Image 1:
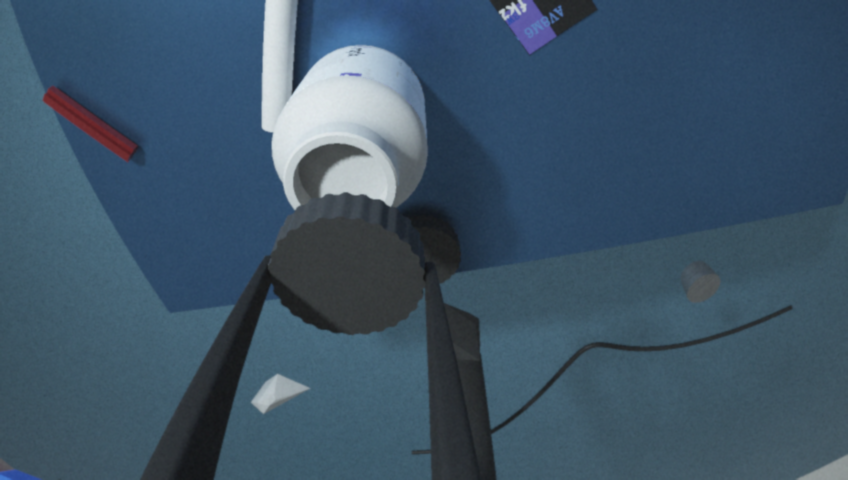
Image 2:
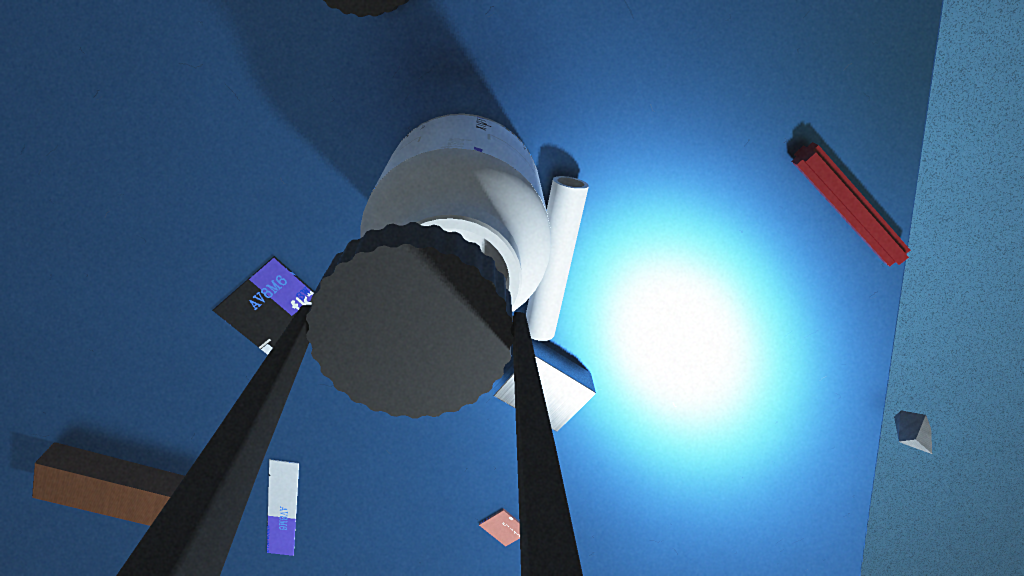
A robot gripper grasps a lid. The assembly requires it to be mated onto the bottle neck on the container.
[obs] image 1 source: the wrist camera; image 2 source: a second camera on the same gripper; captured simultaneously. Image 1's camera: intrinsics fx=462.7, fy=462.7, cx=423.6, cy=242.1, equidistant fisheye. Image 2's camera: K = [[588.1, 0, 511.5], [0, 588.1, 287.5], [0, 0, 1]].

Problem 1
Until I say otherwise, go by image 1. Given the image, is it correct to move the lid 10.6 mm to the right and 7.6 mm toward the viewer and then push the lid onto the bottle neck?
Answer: Not yet. That move goes the wrong way. Shift the lid 10.6 mm to the left and 7.6 mm toward the viewer. Then push it straight on.
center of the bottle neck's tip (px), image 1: (339, 186)
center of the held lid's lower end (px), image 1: (349, 256)
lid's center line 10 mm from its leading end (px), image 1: (347, 272)
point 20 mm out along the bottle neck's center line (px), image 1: (333, 210)
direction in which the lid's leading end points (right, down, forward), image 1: [-0.02, -0.61, 0.79]
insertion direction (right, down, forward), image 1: [-0.02, -0.61, 0.79]
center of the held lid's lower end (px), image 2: (417, 311)
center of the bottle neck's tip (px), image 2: (451, 282)
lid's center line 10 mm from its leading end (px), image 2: (413, 327)
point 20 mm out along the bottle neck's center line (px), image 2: (448, 308)
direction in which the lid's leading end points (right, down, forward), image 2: [-0.03, -0.47, 0.88]
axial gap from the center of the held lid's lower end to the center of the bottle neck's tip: 39.1 mm
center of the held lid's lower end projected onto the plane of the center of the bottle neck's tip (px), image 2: (428, 258)
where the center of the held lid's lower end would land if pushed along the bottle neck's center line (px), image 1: (358, 204)
